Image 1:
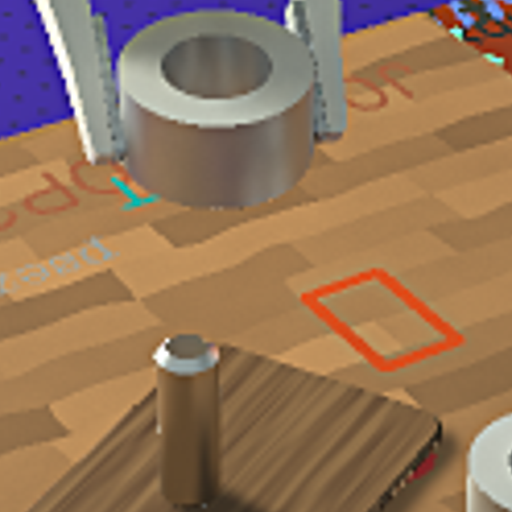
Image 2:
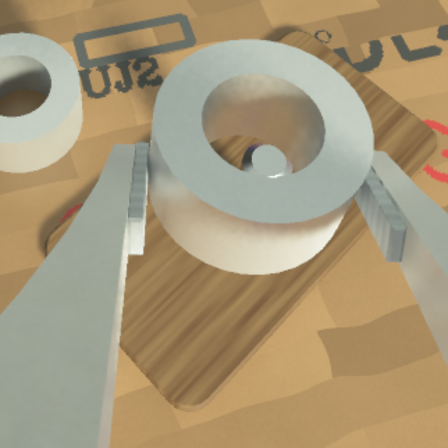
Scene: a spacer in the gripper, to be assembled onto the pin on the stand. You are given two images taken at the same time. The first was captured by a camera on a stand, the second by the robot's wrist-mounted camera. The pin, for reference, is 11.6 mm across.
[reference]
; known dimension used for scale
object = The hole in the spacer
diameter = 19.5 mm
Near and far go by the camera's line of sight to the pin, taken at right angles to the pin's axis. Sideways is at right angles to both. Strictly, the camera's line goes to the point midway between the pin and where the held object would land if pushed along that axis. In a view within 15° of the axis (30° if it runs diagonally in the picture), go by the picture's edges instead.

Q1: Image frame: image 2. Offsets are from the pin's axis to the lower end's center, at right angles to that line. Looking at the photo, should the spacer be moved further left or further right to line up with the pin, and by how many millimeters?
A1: Further right, 3 mm
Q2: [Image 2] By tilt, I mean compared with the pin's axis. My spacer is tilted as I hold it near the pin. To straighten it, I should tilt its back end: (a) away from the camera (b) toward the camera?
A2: b
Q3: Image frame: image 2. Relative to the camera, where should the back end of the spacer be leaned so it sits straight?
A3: Toward the camera
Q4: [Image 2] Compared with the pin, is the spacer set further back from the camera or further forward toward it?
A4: Further forward
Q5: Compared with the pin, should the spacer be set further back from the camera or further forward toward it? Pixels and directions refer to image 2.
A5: Further back
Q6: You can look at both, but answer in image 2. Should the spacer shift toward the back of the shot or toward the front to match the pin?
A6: Toward the back
